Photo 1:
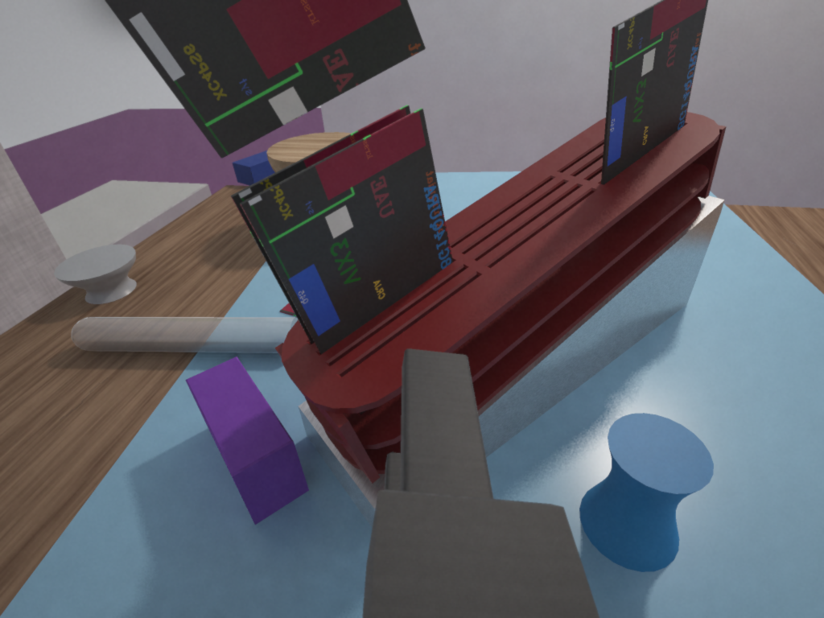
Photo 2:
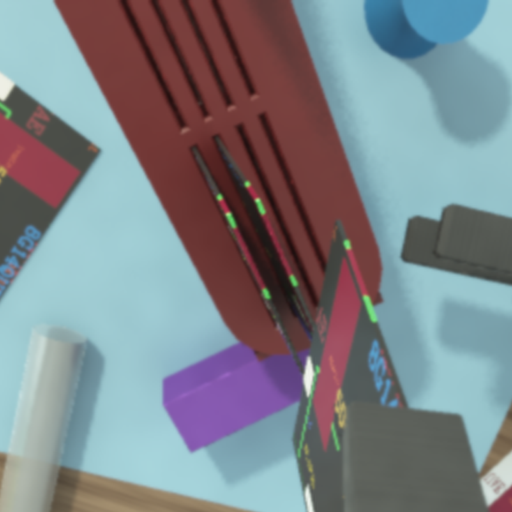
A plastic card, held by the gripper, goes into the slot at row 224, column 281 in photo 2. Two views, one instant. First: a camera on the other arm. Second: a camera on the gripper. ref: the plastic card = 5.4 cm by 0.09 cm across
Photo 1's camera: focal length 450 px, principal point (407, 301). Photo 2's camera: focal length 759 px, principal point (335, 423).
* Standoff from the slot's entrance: 62.6 mm
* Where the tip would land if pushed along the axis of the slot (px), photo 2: (254, 237)
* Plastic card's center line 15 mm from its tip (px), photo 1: (282, 38)
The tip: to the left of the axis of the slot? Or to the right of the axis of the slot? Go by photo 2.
Left
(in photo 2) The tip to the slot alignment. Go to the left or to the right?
Right
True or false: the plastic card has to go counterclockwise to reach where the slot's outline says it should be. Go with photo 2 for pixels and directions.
True.
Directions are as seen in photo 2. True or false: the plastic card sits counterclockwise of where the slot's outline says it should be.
False.
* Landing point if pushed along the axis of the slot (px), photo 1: (387, 300)
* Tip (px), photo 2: (313, 341)
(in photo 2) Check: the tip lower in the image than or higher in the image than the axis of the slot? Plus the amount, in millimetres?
2.7 mm lower
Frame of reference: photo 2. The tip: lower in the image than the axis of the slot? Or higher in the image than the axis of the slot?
Lower
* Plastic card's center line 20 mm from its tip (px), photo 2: (330, 408)
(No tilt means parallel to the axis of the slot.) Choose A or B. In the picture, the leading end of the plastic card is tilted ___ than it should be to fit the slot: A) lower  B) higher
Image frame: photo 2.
B
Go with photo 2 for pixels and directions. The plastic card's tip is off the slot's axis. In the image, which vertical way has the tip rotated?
Up
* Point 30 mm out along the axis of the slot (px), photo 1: (375, 232)
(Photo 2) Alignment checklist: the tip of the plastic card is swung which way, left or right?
right
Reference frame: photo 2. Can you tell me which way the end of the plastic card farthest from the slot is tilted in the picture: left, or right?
Left
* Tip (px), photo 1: (319, 105)
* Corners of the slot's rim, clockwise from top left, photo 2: (238, 131), (243, 128), (319, 304), (314, 306)
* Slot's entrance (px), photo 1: (401, 311)
